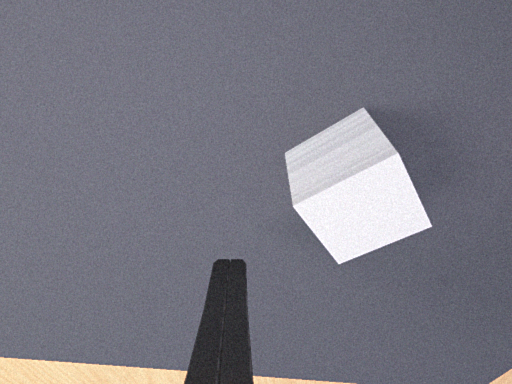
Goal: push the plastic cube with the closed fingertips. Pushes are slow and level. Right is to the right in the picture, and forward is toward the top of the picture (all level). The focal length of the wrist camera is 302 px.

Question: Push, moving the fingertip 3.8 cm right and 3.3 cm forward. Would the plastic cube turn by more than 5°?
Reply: Yes.
